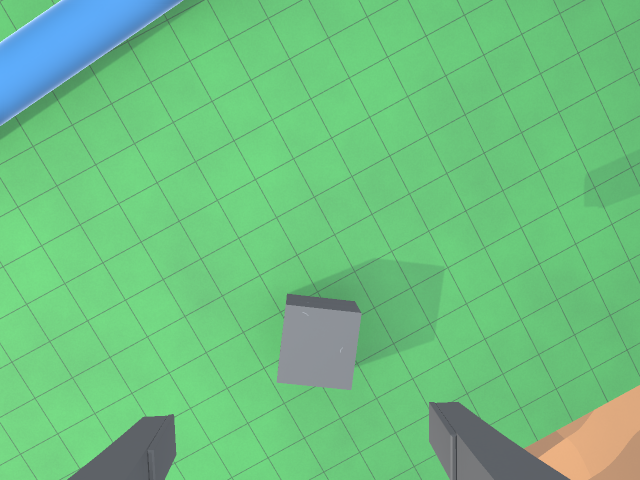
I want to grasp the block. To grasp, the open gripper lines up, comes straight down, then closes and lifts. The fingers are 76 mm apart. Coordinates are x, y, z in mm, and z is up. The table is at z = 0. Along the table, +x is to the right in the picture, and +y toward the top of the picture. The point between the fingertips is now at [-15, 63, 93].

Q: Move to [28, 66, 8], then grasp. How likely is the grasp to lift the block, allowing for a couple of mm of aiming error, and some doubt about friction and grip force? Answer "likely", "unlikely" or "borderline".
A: unlikely

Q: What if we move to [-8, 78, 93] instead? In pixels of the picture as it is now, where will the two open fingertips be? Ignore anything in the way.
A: [198, 384] and [452, 372]
